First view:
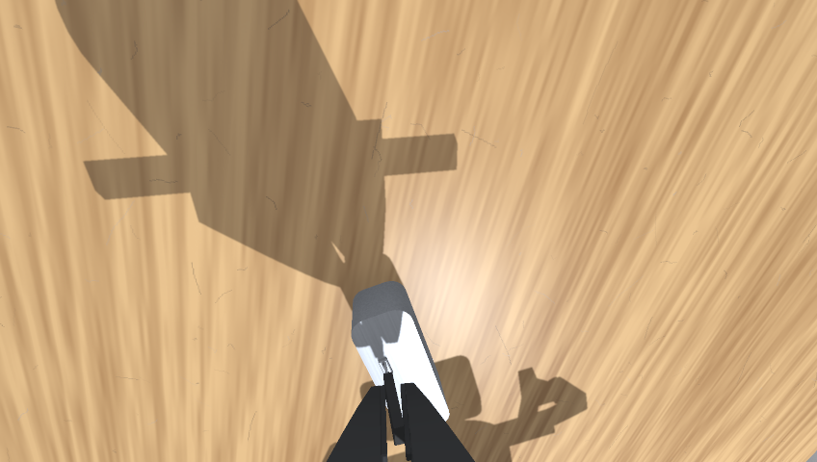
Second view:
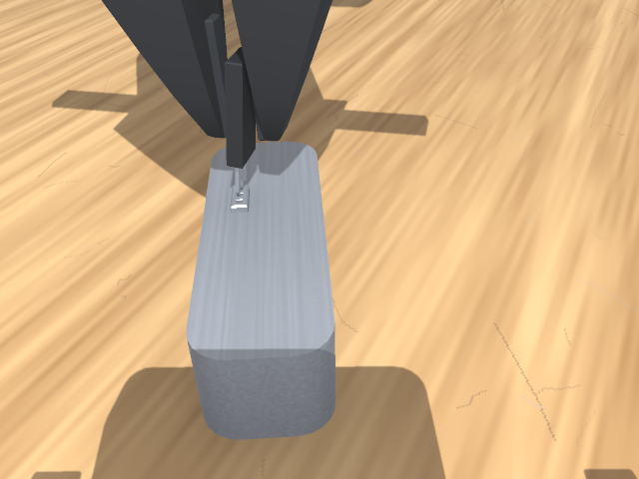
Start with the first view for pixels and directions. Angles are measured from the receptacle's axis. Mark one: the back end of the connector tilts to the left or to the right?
right
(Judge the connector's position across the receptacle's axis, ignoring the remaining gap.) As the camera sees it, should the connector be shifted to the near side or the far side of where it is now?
the far side
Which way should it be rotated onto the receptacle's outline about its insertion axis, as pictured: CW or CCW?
CCW
